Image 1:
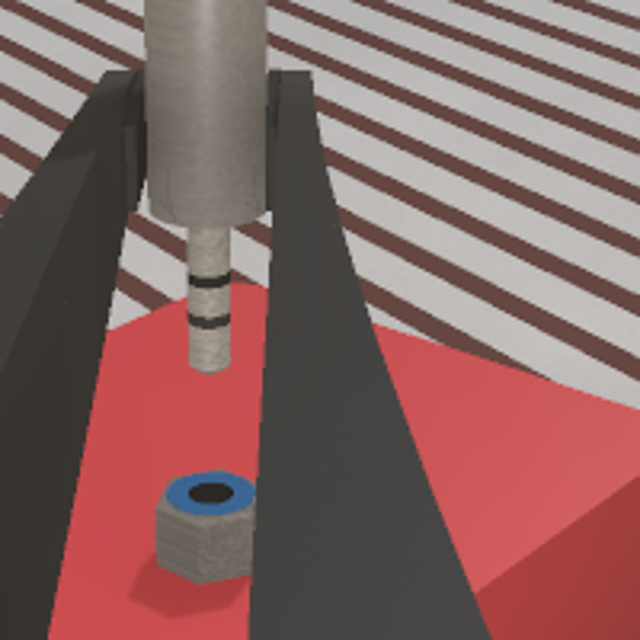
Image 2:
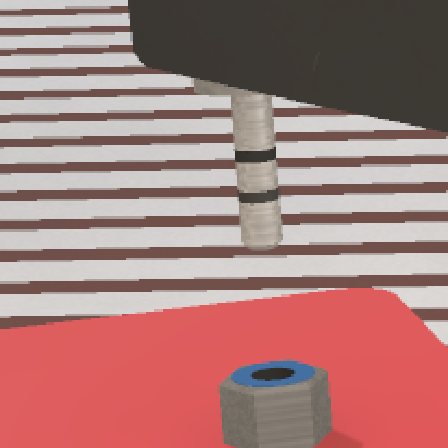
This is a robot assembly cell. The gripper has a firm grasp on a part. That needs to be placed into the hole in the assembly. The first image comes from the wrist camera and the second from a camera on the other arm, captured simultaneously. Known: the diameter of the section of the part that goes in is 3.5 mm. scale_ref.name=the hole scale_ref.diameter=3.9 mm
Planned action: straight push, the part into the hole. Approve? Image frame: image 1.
Yes. It's lined up and straight, so push it straight in.
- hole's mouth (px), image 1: [211, 493]
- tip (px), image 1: [209, 367]
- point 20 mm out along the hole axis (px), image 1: [207, 272]
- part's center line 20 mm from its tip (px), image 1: [207, 136]
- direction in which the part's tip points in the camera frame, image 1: [0.00, 0.95, 0.30]
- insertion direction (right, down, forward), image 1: [0.00, 0.95, 0.30]
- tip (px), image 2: [262, 246]
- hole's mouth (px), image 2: [273, 374]
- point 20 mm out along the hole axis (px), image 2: [255, 150]
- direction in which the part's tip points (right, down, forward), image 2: [0.07, 0.96, 0.28]
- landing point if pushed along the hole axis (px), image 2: [272, 374]
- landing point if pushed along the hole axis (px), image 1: [211, 493]

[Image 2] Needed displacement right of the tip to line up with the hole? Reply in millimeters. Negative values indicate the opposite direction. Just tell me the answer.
0.0
